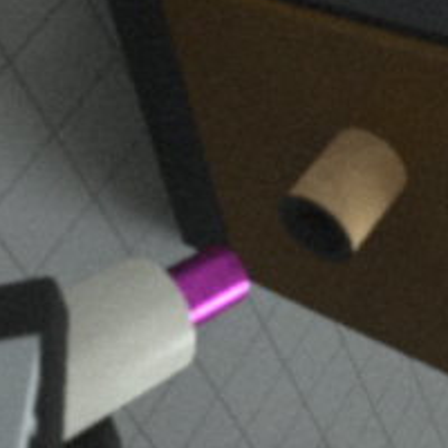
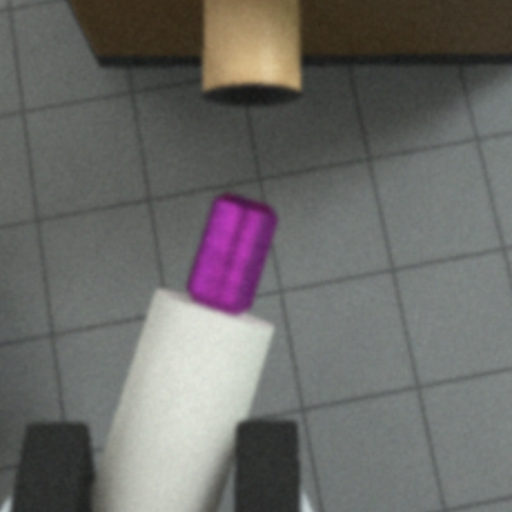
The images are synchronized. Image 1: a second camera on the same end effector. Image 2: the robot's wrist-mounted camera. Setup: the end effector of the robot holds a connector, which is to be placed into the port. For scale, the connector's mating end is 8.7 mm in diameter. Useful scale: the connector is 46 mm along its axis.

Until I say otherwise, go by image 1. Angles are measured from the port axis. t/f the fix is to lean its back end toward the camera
false
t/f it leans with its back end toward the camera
true
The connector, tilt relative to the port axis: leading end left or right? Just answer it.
right
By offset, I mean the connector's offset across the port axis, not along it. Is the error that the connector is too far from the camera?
Yes
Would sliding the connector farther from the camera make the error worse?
Yes
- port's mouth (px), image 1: (314, 229)
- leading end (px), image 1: (231, 269)
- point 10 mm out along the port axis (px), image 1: (274, 278)
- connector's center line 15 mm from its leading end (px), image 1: (149, 316)
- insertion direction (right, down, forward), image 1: [0.63, -0.54, 0.56]
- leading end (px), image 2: (249, 199)
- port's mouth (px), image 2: (252, 95)
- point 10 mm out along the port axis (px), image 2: (252, 175)
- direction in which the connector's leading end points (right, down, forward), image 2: [0.30, -0.94, 0.15]
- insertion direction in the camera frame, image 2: [-0.01, -0.96, 0.28]
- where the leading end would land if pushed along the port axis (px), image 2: (248, 106)
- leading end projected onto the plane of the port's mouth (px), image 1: (279, 212)
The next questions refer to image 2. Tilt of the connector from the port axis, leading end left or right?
right
